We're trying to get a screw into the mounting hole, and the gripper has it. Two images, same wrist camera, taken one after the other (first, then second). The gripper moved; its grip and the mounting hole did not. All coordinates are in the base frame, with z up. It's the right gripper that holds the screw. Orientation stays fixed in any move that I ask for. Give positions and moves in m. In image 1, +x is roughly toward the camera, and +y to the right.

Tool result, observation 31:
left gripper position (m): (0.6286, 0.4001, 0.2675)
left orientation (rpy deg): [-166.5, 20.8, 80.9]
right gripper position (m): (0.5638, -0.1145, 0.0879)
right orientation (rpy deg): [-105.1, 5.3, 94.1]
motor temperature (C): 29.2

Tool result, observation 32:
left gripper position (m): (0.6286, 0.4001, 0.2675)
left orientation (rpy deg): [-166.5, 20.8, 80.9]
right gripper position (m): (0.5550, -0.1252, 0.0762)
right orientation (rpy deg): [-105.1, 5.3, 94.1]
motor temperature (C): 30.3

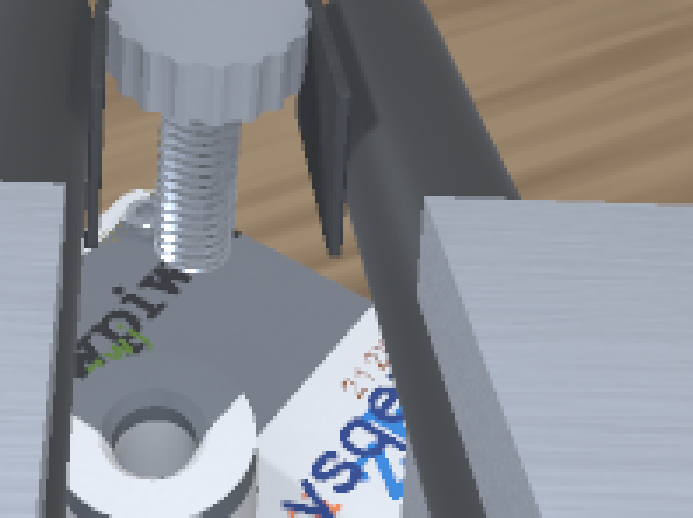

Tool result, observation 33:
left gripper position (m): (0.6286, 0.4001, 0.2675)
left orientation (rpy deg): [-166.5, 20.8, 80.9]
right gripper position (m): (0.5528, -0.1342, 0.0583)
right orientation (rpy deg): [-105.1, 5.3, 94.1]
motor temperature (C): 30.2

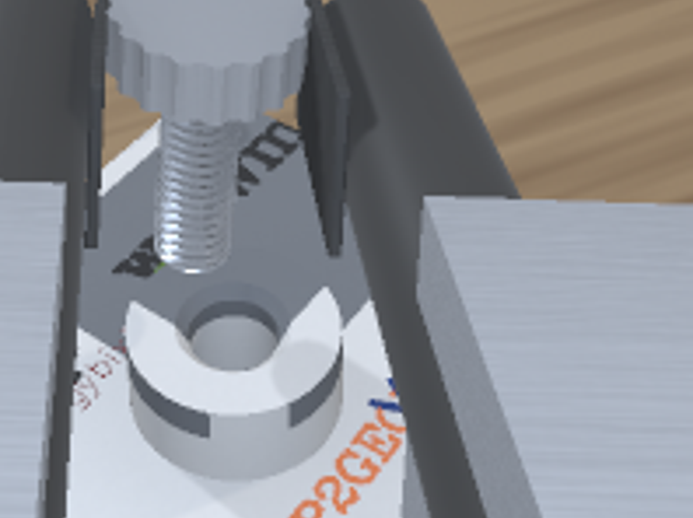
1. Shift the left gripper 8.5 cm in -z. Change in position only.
(0.0000, 0.0000, -0.0850)
